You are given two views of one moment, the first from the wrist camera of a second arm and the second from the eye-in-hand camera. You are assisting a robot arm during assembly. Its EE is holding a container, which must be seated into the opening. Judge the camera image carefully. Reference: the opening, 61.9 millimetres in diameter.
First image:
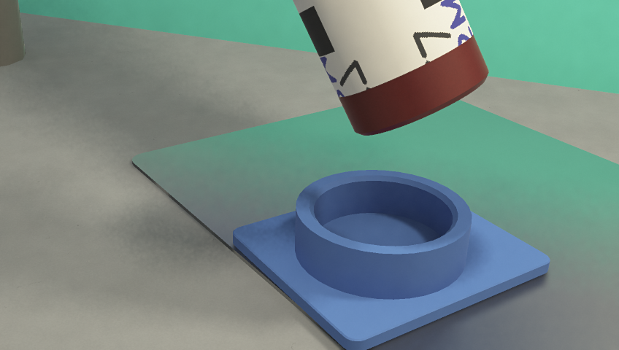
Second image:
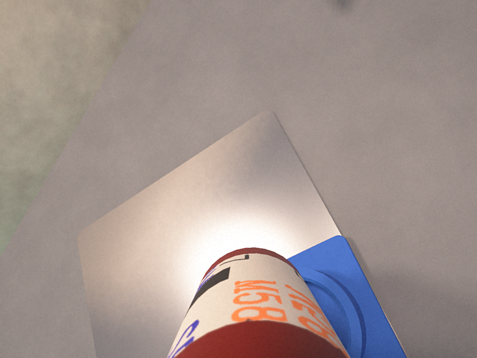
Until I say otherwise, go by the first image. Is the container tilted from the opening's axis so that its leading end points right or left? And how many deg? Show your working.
Leading end at [422, 105]
30 mm back along its center line: [390, 35]
If it were straight, that would be at [429, 30]
The difference has a component of 38.5 px left
At about 2.65 px/mm, that's 38.5 / 2.65 = 14.5 mm
Its tail end leans asin(14.5 / 30) = 29° that way, so its leading end points right
Answer: right, 29 degrees

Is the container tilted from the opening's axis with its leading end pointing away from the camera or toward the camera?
toward

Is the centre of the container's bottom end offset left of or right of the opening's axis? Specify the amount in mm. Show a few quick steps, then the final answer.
Leading end at [422, 105], opening at [383, 207]
Gap along the axis ≈ 54.9 mm
Pushed straight in, it lands at [409, 226]
Its miss has a component of 28.4 px right
Scale that way ≈ 2.32 px/mm
Offset = 28.4 / 2.32 = 12.2 mm
Answer: right, 12.2 mm

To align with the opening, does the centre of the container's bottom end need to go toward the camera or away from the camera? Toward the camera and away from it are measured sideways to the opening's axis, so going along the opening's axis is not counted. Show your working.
The first image: leading end at [422, 105], opening at [383, 207]
The second image: leading end at [252, 301], opening at [296, 330]
Let g be the gap along the axis, d the offset away from the first image's camera, and s the offset to the right in the first image
s ≈ 12.3 mm
In the first image it looks 41.3 mm out along the axis: 0.88 g + 0.47 d - 0.01 s = 41.3
In the second image it looks -19.3 mm across the axis (down is positive): 0.78 d - 0.62 s = -19.3
Solving: g = 55.1 mm, d = -15.0 mm
Answer: away
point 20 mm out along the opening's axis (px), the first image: [386, 166]
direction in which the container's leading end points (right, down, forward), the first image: [0.43, 0.88, 0.18]
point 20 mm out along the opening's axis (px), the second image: [286, 334]
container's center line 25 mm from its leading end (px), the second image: [253, 321]
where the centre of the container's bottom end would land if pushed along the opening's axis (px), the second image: [286, 299]

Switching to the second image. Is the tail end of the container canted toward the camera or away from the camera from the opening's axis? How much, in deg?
toward, 21 degrees

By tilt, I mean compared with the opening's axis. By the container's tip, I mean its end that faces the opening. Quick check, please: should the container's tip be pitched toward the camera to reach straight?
Yes
